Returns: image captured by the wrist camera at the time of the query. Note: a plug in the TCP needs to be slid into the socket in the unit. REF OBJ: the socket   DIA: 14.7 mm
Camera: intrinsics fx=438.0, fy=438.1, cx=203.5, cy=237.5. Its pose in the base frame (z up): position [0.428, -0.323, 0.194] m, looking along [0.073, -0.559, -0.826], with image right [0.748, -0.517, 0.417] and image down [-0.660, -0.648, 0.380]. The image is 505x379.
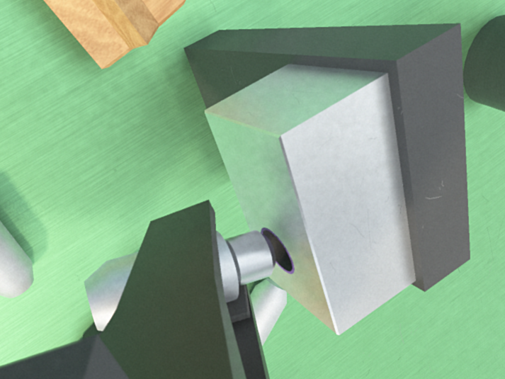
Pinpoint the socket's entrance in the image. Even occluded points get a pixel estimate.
(277, 250)
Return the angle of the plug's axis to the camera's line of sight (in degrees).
69°
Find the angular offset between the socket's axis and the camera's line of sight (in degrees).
72°
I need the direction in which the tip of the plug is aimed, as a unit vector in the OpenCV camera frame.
[0.93, -0.27, 0.24]
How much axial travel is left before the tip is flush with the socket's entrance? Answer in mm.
3.4 mm
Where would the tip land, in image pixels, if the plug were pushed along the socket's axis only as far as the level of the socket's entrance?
(277, 245)
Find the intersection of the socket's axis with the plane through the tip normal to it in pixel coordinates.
(268, 256)
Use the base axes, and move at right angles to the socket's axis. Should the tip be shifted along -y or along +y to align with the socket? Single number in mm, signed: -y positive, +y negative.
2.7
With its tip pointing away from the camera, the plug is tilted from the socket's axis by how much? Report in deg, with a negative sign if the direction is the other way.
5
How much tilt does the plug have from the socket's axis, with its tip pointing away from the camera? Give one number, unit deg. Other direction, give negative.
5
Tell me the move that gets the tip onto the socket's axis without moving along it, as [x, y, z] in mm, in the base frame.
[-0.6, -2.7, -1.3]
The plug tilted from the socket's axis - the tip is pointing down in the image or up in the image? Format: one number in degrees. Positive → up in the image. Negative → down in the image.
-15
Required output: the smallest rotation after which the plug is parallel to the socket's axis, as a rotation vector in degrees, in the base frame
[1, 5, 15]
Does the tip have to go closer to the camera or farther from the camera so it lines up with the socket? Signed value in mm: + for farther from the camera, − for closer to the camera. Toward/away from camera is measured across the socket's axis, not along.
2.8
